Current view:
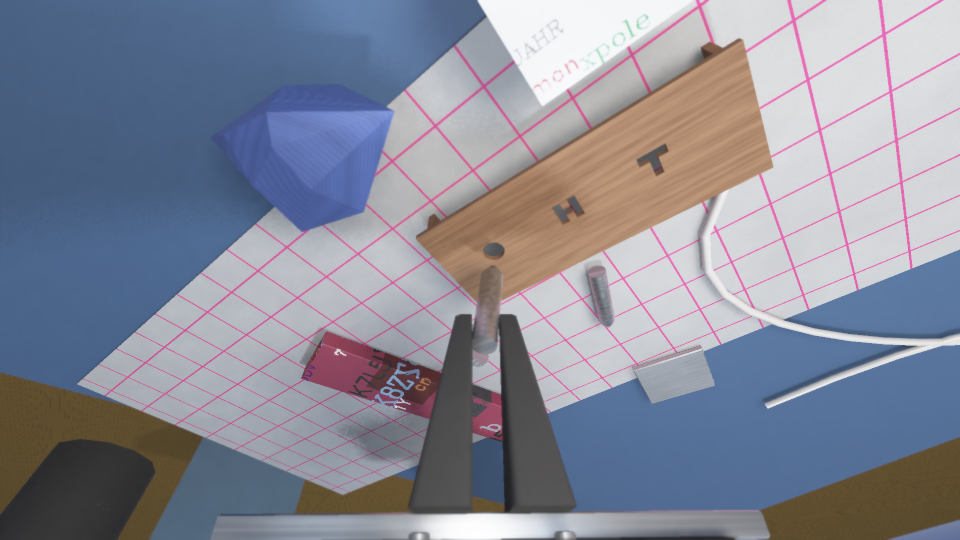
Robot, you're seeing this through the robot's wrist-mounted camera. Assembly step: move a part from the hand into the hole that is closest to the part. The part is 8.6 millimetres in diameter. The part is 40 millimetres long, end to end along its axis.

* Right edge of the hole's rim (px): (504, 250)
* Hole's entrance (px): (493, 251)
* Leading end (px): (493, 268)

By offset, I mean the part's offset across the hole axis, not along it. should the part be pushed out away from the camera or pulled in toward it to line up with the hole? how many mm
pulled in toward the camera, 1.4 mm

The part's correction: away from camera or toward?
Toward the camera.
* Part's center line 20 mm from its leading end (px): (489, 302)
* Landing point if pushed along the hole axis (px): (492, 254)

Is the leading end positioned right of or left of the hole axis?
Left

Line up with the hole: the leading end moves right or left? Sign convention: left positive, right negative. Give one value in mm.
-0.7

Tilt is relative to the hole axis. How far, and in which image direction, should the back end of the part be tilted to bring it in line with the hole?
6.4° to the right

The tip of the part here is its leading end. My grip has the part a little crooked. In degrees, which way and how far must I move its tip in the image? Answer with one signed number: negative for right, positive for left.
6.4°
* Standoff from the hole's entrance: 9.5 mm
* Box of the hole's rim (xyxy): [482, 242, 504, 259]
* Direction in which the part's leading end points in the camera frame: [0.11, -0.61, 0.78]
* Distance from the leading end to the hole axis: 1.5 mm
